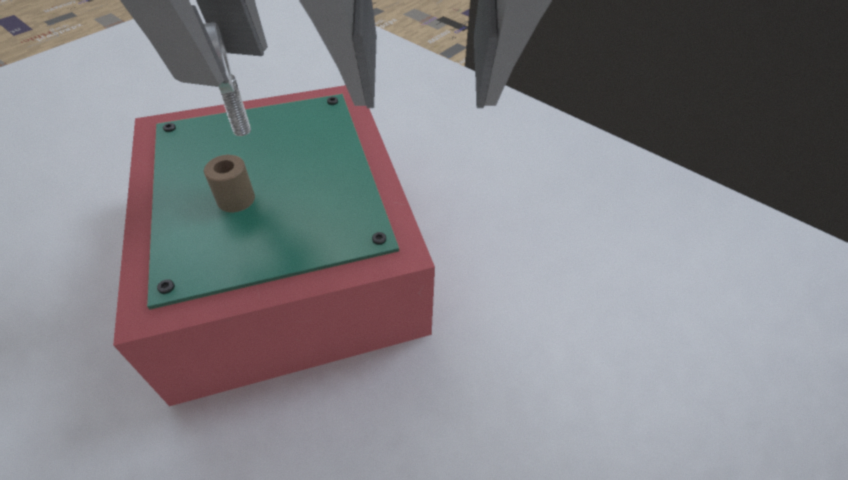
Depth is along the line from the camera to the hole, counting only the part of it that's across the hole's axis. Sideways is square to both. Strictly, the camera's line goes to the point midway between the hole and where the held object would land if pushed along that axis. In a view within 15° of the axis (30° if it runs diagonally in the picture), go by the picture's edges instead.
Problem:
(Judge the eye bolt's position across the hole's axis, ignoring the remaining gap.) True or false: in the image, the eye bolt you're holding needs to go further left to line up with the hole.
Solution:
True

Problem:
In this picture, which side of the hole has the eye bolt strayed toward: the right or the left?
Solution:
It has strayed toward the right.

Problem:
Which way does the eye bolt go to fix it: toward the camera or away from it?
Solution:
Toward the camera, 8 mm.

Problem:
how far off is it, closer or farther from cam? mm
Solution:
farther, 8 mm
